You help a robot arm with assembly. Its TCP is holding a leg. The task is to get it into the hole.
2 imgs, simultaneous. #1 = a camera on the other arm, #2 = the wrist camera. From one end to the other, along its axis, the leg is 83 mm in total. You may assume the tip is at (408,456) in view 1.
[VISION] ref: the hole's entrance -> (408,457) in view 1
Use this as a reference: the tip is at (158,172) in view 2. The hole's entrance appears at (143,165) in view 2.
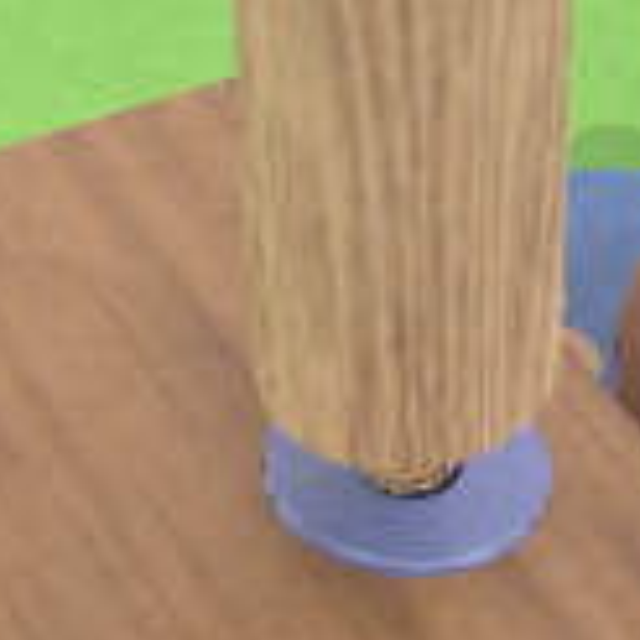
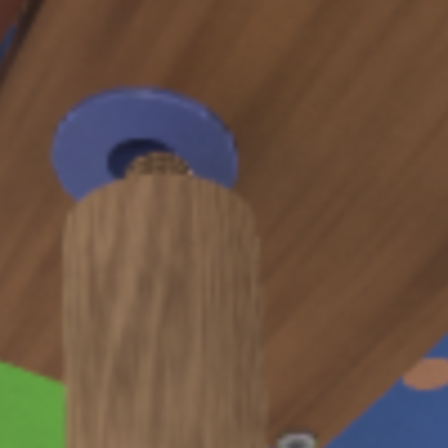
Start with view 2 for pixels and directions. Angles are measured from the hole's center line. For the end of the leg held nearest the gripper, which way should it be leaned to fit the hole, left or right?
left
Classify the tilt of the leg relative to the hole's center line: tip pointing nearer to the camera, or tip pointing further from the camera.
nearer
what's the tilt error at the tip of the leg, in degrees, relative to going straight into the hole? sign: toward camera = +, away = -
+4°
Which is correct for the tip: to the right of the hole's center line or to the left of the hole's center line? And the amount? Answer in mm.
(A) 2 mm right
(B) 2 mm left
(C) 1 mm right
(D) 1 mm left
A
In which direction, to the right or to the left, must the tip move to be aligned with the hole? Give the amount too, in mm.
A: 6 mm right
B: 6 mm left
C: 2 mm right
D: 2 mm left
D
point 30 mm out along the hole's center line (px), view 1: (464,98)
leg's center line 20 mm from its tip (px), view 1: (404,238)
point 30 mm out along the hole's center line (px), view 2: (114,358)
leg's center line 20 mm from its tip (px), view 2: (162,307)
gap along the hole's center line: 2 mm
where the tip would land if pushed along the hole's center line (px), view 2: (160,160)
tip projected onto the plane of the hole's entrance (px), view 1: (404,477)
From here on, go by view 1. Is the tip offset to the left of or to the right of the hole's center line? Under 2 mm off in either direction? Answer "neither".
neither
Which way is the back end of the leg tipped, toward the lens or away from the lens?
Toward the lens
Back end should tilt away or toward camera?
away
